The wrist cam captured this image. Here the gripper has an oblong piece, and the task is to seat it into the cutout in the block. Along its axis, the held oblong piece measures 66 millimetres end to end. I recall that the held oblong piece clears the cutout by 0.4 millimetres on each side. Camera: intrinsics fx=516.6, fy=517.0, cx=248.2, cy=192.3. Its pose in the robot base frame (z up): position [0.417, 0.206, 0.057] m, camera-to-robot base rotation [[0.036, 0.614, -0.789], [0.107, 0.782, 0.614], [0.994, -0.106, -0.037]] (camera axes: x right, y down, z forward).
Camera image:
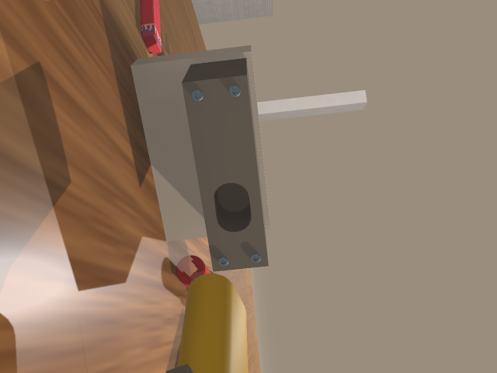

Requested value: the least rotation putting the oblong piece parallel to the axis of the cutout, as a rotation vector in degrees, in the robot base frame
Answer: [0, 0, -2]
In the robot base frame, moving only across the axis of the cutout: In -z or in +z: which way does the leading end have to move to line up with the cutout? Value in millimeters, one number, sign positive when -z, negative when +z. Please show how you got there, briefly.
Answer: Move right ≈ 3.6 mm, along [0.04, 0.17, 0.98]
Move away from the camera ≈ 0.8 mm, along [0.23, 0.96, -0.18]
z: 3.6 × 0.98 + 0.8 × -0.18 = 3.4 mm
Answer: -3.4
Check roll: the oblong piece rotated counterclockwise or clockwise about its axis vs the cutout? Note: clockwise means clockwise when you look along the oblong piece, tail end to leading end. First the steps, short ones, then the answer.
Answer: Across its leading end, its midline runs from [196, 310] to [238, 295]
Matched to the cutout, that would run from [194, 305] to [240, 300]
So it's rolled about 17° counterclockwise
Answer: counterclockwise
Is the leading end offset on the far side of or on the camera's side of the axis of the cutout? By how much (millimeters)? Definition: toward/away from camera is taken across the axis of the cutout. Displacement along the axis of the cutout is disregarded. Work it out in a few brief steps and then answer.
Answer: Leading end at [217, 303], cutout at [232, 207]
Gap along the axis ≈ 70.5 mm
Pushed straight in, it lands at [224, 205]
Its miss has a component of 1.7 px towards the camera
Scale that way ≈ 2.05 px/mm
Offset = 1.7 / 2.05 = 0.8 mm
Answer: camera's side, 0.8 mm
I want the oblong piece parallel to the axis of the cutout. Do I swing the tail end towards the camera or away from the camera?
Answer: towards
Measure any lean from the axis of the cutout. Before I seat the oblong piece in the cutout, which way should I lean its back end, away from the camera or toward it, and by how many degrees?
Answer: Toward the camera, by 2 degrees.
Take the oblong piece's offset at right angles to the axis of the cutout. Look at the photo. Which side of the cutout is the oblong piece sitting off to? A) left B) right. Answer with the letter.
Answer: A
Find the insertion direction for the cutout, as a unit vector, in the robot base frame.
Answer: [-0.97, 0.24, 0.00]
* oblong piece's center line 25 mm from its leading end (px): [214, 361]
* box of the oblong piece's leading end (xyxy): [188, 273, 246, 331]
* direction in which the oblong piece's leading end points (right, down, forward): [-0.02, -0.44, 0.90]
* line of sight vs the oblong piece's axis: 38°
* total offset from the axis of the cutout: 3.7 mm
